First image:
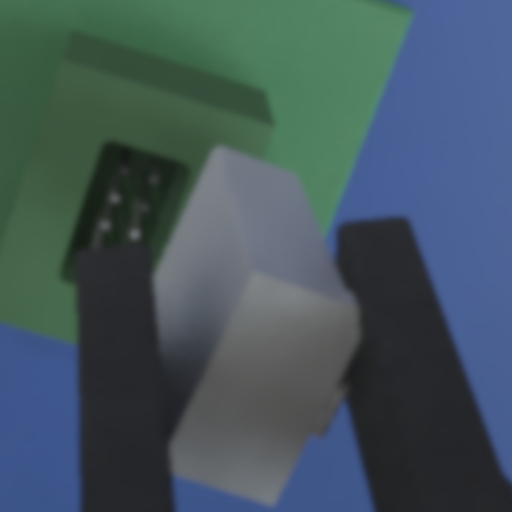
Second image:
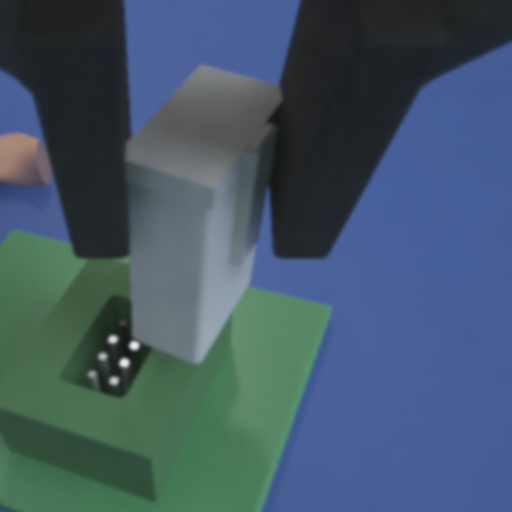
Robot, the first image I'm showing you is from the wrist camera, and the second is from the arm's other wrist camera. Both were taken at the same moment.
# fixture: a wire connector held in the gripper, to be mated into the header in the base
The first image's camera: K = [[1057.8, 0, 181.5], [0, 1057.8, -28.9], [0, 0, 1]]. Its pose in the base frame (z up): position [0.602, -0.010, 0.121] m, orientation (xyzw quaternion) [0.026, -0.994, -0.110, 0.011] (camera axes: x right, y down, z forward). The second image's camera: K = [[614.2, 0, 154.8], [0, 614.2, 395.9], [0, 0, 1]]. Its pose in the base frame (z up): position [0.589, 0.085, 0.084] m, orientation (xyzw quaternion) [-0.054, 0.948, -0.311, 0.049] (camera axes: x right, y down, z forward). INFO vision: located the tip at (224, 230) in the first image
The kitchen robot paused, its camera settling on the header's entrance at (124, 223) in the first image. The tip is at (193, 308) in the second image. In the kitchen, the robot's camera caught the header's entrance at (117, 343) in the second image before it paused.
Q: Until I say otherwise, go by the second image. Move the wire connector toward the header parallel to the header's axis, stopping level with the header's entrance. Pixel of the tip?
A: (193, 335)
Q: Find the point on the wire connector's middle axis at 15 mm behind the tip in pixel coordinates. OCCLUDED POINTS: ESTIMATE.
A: (201, 202)
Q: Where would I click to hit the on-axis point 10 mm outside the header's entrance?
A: (107, 282)
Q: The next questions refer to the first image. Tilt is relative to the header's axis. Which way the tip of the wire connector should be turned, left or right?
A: It should be turned to the right.
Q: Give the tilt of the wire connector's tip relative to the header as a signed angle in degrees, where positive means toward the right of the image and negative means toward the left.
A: -3°
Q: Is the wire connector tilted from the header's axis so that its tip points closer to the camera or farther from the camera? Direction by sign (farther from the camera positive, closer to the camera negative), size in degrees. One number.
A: -1
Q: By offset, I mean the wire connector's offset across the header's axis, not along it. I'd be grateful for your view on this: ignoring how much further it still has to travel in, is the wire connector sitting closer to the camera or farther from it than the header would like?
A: closer
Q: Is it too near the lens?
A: Yes
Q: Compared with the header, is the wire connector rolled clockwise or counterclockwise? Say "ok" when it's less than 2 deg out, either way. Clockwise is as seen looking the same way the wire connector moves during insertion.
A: Clockwise
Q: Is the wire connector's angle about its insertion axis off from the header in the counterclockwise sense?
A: No.
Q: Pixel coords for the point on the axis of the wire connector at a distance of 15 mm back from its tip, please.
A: (247, 323)
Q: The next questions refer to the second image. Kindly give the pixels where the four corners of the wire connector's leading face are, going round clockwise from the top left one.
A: (188, 258), (251, 280), (198, 367), (130, 339)
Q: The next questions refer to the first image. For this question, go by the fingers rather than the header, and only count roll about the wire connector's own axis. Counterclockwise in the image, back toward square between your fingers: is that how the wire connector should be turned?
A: Yes
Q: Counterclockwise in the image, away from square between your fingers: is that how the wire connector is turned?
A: No
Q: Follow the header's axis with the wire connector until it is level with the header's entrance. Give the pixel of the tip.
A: (222, 208)
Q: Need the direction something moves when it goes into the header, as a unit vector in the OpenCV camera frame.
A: [-0.02, -0.22, 0.98]
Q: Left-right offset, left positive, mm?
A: -9.4 mm
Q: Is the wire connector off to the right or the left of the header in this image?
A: The right
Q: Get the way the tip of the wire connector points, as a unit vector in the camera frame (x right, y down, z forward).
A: [-0.08, -0.24, 0.97]
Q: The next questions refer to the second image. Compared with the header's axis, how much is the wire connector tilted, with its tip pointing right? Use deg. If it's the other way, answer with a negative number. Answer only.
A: -3
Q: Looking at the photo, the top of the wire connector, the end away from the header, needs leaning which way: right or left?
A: left
